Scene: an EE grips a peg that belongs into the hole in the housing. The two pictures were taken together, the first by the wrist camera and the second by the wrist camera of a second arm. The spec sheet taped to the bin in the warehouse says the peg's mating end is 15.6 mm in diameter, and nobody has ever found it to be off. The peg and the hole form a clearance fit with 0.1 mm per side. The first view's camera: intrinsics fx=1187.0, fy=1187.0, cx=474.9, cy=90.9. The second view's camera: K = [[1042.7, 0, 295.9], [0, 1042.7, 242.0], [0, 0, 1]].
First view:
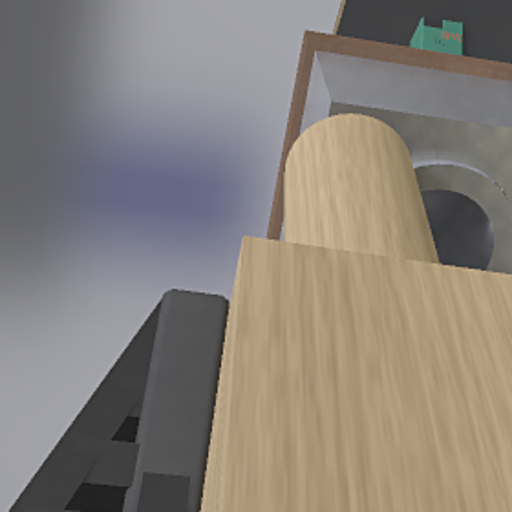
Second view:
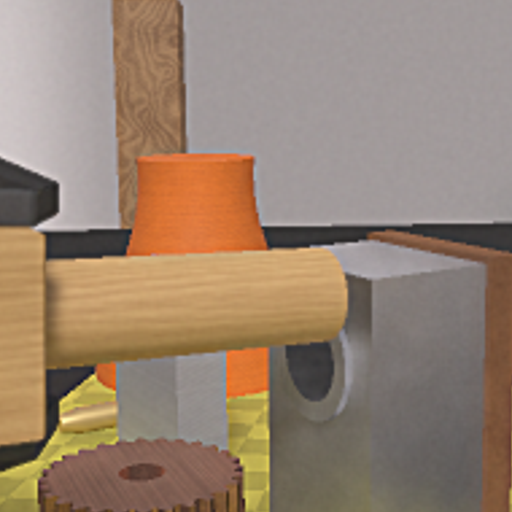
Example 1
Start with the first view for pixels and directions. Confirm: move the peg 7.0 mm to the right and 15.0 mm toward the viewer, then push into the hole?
No. That move goes the wrong way. Swing the peg's tail end 3° to the right, pivoting on its leading end. Move the peg 7.0 mm to the right and 15.0 mm away from the viewer. Then guide it straight in.
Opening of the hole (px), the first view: (434, 246)
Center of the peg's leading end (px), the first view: (349, 173)
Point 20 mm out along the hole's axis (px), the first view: (465, 317)
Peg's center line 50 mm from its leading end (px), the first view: (380, 402)
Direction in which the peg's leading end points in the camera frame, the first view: [-0.15, -0.31, 0.94]
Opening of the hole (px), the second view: (308, 357)
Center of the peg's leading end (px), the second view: (322, 294)
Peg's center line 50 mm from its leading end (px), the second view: (22, 316)
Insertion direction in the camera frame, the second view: [0.85, -0.09, 0.53]
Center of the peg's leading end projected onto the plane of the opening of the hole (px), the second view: (339, 292)
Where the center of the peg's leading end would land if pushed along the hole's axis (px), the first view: (346, 164)
